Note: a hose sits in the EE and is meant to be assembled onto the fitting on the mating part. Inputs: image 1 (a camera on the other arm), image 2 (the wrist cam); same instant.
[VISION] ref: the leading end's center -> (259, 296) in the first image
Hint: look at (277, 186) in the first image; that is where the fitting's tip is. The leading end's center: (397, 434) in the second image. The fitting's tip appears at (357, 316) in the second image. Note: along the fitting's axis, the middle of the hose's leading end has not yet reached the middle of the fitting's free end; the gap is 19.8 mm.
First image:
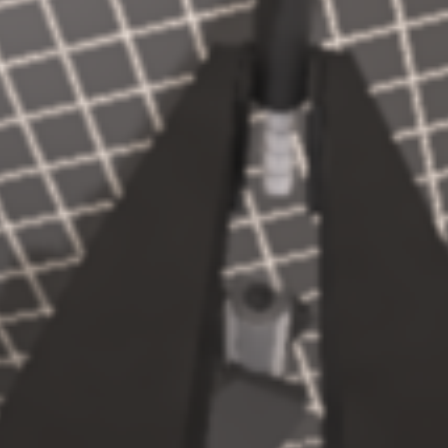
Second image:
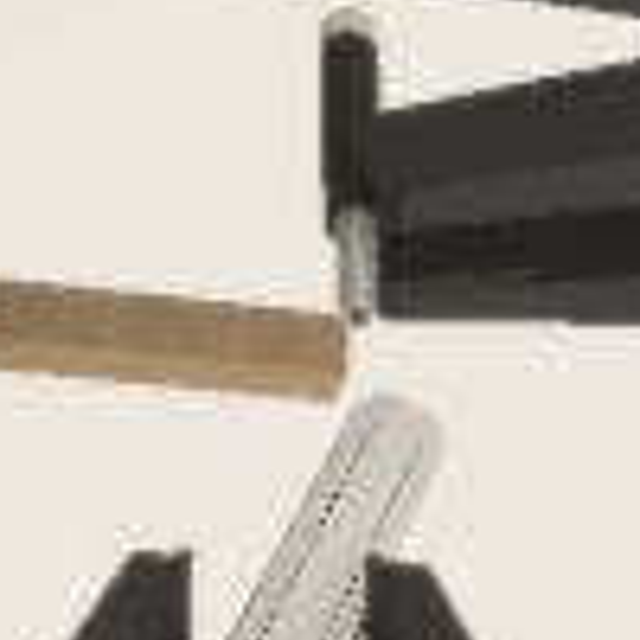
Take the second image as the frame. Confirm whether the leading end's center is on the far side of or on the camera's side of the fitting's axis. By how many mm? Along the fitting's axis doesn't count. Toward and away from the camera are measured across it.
2 mm to the camera's side
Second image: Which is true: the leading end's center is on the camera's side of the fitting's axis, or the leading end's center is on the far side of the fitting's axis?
Camera's side
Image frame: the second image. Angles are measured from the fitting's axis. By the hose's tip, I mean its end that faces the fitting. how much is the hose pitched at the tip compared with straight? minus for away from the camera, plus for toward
-5°
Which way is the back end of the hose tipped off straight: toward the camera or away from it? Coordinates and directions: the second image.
The back end is tipped toward the camera.
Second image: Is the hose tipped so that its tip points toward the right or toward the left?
Its tip points toward the right.
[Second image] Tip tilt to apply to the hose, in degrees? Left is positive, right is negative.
+20°
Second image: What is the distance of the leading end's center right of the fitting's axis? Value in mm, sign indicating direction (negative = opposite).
3
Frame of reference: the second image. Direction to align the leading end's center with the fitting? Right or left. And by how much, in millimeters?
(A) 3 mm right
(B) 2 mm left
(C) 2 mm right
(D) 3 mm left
D
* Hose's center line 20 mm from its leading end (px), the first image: (256, 340)
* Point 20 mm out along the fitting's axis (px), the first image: (274, 282)
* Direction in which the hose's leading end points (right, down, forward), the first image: [0.06, -0.59, -0.80]
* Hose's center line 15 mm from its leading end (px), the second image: (345, 536)
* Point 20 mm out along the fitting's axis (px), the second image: (361, 450)
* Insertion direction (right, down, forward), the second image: [0.00, -0.70, 0.71]
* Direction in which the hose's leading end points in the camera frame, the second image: [0.34, -0.62, 0.71]
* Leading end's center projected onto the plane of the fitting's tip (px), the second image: (390, 301)
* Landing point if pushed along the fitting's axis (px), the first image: (260, 201)
